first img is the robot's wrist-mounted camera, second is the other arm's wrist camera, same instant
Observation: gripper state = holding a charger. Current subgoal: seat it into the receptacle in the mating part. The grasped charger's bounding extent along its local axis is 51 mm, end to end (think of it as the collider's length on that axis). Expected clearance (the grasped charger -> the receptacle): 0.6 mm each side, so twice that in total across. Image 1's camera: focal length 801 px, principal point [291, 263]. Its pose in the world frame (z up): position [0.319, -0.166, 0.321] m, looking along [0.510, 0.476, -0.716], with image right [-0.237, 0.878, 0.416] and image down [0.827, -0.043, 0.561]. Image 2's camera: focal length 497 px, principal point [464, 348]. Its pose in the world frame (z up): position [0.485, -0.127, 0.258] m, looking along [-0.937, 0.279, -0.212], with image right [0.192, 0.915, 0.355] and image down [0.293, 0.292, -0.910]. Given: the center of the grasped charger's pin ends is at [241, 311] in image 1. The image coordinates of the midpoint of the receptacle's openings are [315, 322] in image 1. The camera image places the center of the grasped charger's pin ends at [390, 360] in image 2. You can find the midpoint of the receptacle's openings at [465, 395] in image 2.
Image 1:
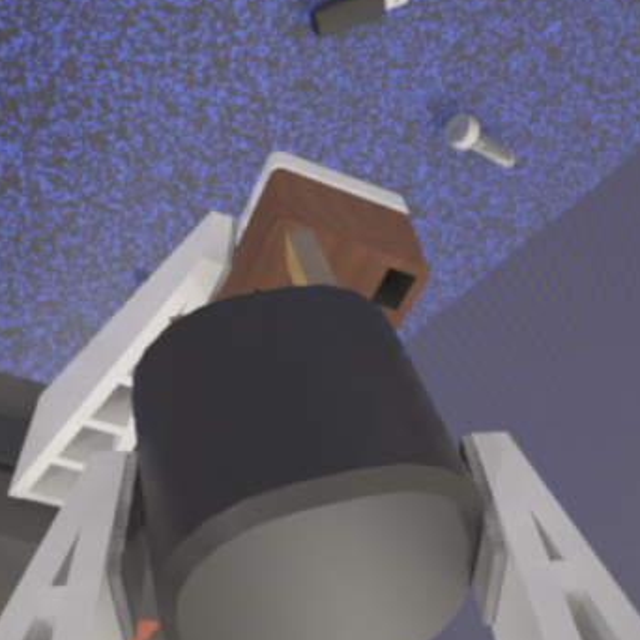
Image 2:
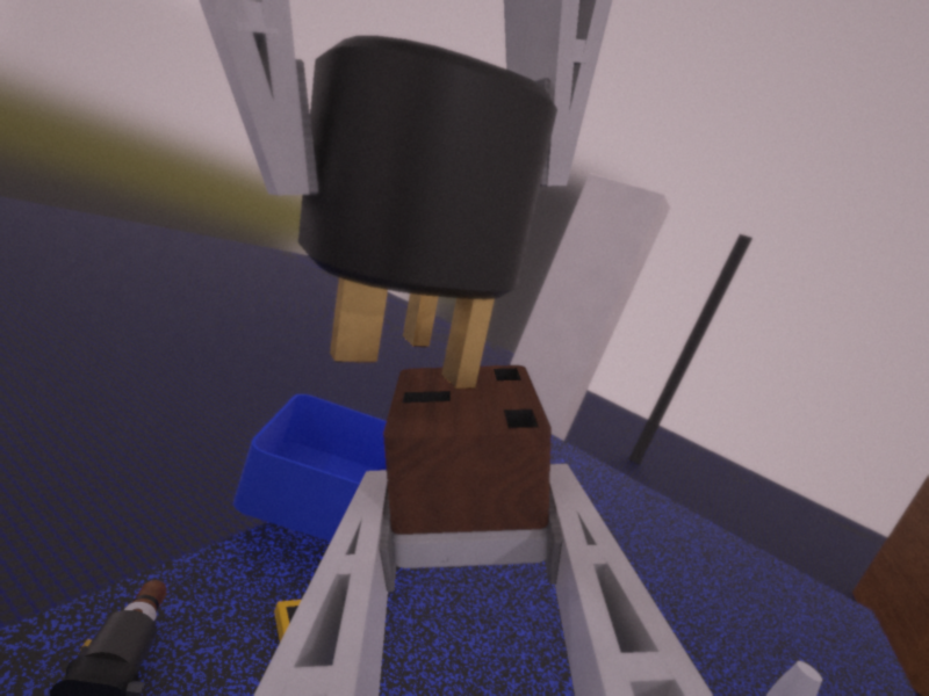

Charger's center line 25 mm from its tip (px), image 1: [277, 429]
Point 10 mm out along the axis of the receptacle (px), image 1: [319, 358]
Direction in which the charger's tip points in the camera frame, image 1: [-0.24, -0.59, 0.77]
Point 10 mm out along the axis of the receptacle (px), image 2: [463, 347]
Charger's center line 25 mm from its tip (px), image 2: [411, 232]
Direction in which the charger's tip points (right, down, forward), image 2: [-0.19, 0.94, 0.29]
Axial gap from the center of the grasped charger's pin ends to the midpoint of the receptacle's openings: 7.0 mm
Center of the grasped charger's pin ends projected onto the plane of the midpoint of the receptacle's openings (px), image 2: [393, 393]
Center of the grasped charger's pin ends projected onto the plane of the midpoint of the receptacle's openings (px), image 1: [242, 286]
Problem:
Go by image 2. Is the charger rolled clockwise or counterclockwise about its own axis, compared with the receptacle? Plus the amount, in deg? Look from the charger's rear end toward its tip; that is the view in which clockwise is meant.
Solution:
25° counterclockwise
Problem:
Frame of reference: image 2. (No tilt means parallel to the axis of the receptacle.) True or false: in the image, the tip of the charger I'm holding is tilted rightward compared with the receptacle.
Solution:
False
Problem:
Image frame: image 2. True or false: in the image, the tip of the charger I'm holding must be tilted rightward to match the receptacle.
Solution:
True
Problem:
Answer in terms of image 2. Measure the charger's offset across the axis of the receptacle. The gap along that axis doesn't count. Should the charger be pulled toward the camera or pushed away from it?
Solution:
pulled
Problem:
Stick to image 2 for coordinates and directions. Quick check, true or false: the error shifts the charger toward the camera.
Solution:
False
